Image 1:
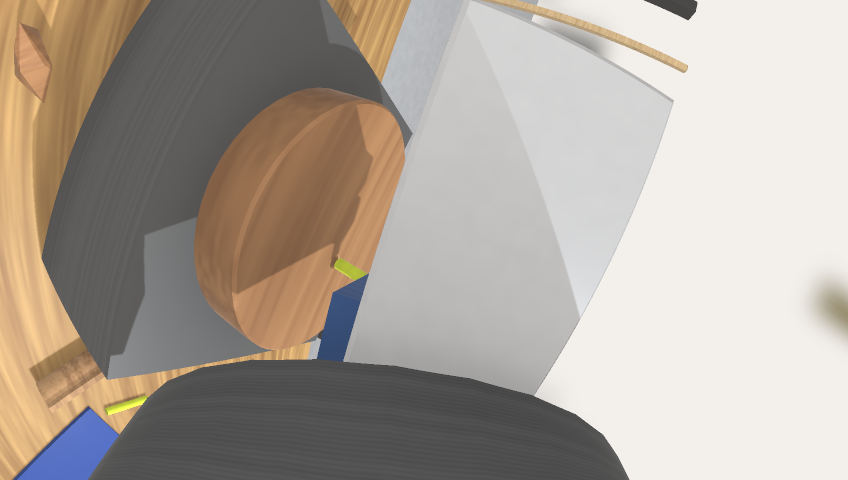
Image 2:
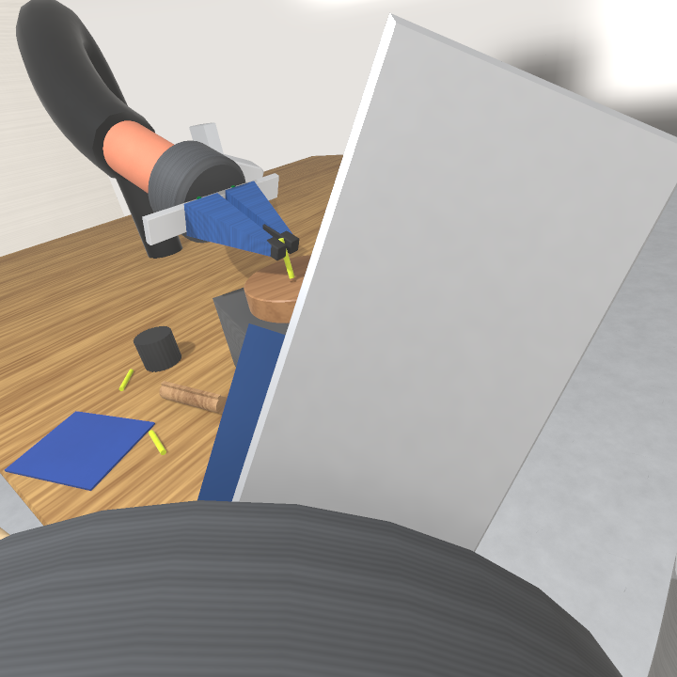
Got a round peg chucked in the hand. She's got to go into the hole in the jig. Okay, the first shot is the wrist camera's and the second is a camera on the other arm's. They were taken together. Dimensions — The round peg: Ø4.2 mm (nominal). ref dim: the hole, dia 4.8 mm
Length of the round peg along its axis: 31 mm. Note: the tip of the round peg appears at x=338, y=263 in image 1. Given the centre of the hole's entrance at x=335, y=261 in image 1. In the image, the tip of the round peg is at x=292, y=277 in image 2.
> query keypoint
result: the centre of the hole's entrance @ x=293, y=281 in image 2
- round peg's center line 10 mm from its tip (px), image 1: x=359, y=276
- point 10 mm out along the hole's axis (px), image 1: x=357, y=273
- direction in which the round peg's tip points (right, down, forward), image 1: [-0.83, -0.39, 0.40]
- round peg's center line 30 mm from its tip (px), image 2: x=280, y=239
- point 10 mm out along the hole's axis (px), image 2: x=290, y=269
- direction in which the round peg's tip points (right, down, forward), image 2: [0.23, 0.89, 0.39]
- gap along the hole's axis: 2.4 mm
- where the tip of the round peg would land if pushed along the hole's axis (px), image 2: x=292, y=280
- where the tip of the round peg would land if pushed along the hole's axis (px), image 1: x=333, y=260

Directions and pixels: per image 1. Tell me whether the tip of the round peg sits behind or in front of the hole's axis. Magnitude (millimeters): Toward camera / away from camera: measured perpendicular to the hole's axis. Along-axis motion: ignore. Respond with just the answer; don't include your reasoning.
in front, 1.6 mm

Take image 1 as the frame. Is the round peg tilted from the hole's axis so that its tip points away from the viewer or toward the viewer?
away

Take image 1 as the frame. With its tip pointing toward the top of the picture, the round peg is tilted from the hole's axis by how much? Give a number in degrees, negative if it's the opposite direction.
2

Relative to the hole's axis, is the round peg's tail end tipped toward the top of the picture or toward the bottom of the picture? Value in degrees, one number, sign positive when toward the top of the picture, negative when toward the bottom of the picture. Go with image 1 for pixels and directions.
-2
